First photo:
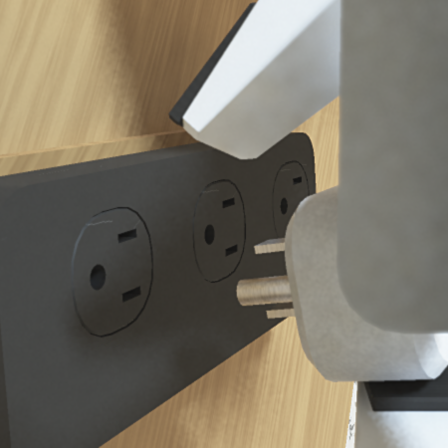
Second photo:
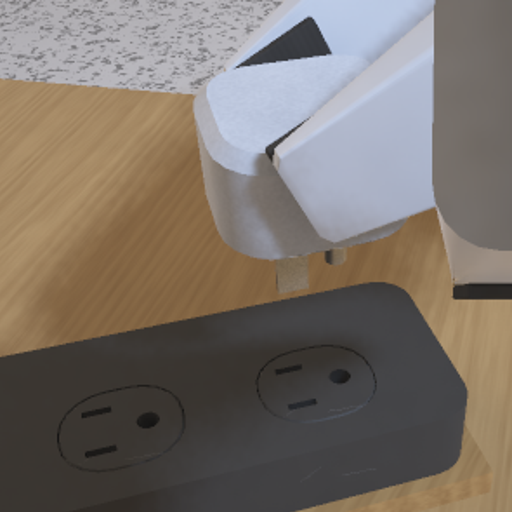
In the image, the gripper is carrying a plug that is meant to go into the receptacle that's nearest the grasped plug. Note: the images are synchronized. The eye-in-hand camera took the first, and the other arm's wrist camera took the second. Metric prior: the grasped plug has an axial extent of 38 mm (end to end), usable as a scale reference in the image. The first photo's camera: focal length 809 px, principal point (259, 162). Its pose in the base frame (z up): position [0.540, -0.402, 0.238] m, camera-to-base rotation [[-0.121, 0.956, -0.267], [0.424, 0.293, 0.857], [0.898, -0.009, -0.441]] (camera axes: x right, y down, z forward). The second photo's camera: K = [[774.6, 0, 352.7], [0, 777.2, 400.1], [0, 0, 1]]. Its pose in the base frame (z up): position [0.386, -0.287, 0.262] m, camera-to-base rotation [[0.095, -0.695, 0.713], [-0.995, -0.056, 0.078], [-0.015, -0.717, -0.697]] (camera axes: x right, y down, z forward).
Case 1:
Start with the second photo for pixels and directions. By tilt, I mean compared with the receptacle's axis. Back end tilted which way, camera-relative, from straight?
Toward the camera.

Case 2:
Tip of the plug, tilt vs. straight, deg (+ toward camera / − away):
-8°

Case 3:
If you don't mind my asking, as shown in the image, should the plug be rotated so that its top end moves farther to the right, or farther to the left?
Its top end should move 2° farther to the left.

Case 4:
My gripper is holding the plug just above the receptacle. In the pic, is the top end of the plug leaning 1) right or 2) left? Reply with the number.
1

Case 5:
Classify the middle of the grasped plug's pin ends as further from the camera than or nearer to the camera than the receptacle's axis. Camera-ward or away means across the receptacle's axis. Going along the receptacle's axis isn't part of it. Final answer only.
further

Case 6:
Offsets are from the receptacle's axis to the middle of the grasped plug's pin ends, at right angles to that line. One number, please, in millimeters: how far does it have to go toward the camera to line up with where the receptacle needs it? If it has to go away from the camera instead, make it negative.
+1.1 mm

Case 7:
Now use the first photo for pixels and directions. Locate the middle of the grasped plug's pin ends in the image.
(254, 284)

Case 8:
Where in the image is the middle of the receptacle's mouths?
(115, 270)

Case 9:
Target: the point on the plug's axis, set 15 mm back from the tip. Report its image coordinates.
(327, 278)

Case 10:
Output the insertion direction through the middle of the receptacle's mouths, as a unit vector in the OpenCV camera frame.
[-0.90, 0.01, 0.44]

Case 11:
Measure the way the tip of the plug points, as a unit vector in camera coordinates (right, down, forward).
[-0.88, 0.15, 0.45]

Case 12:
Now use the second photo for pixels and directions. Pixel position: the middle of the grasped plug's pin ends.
(308, 264)

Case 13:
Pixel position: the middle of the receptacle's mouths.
(316, 381)

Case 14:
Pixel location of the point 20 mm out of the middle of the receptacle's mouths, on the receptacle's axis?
(311, 315)

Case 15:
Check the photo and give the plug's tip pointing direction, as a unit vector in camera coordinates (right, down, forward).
[-0.03, 0.61, 0.79]

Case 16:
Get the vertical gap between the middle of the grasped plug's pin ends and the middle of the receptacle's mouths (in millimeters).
32.5 mm

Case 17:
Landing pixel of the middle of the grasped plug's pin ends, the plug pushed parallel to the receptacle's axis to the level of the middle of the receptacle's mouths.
(315, 378)

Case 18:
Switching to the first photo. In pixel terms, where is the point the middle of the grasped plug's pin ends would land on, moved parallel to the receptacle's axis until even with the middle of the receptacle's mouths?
(115, 275)
